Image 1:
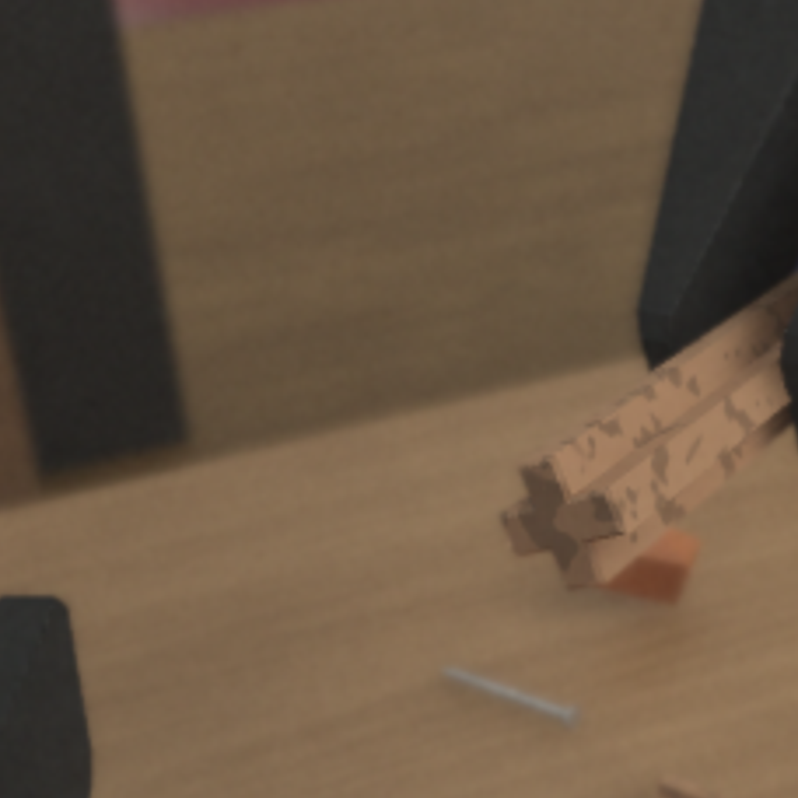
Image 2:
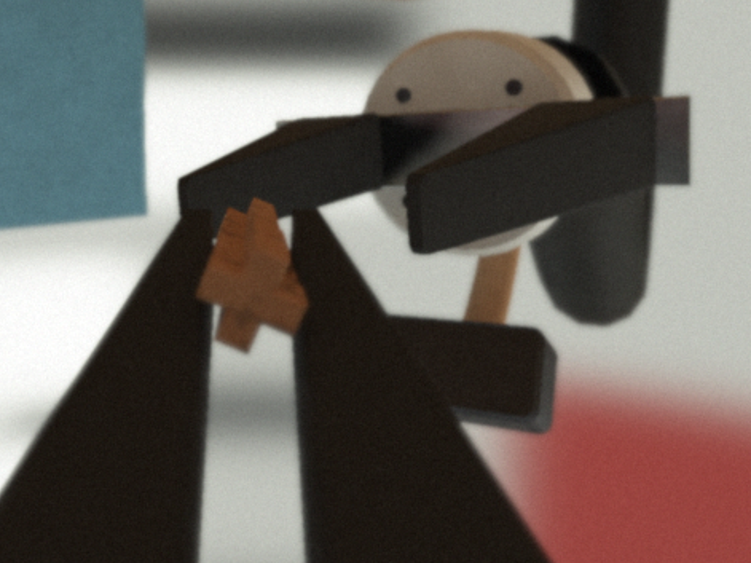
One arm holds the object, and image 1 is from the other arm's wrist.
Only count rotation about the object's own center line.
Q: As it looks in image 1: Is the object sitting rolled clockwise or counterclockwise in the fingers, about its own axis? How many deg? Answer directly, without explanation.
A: counterclockwise, 23°
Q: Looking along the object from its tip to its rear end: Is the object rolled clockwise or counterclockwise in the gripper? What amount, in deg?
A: counterclockwise, 23°
